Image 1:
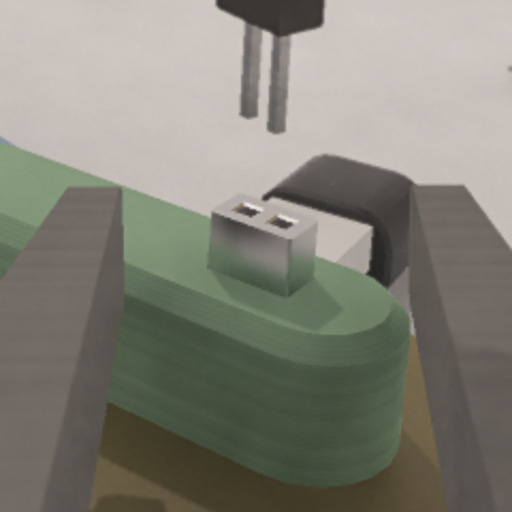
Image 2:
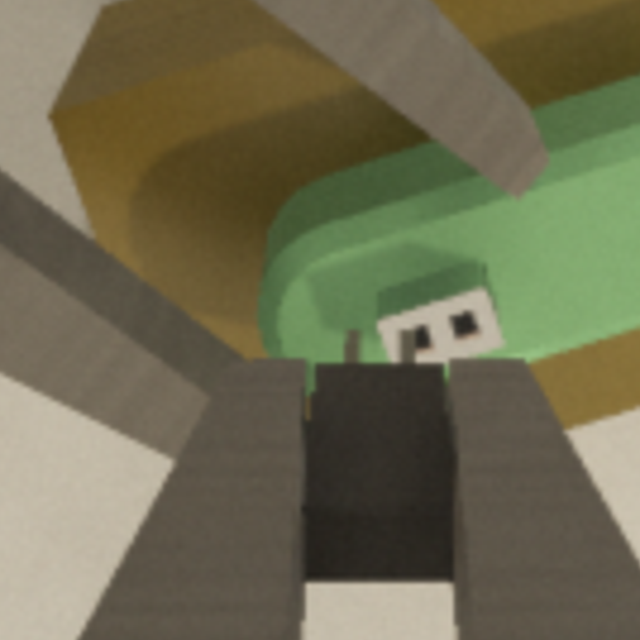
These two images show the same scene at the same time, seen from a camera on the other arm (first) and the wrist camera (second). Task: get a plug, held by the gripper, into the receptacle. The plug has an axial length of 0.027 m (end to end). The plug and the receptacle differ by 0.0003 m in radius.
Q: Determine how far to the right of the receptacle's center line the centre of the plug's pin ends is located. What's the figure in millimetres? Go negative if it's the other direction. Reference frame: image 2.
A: -4.2
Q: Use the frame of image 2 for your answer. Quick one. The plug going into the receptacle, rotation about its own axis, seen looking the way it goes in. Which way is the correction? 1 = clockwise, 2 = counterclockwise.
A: 2
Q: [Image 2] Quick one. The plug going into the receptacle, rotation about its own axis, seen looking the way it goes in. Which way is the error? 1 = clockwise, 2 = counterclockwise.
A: 1
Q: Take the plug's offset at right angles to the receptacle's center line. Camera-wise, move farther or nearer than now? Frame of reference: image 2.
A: Farther
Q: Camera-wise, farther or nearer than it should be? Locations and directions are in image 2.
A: Nearer
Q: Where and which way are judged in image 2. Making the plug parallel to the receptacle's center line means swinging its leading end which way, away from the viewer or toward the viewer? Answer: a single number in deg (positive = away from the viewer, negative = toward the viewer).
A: -1
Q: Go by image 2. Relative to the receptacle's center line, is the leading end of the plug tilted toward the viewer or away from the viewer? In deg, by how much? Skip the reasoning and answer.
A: away, 1°
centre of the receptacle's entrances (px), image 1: (264, 215)
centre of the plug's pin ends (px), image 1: (262, 123)
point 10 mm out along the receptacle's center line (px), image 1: (273, 105)
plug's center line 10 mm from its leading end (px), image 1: (269, 3)
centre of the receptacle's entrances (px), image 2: (440, 333)
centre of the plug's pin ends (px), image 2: (380, 337)
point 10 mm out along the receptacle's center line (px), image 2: (445, 398)
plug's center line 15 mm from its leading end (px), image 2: (379, 443)
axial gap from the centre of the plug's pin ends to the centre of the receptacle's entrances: 10.9 mm
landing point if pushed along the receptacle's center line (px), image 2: (379, 271)
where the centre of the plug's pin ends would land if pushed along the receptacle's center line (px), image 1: (252, 250)
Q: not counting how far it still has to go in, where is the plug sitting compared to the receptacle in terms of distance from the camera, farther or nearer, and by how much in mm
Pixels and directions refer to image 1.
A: nearer, 6.4 mm
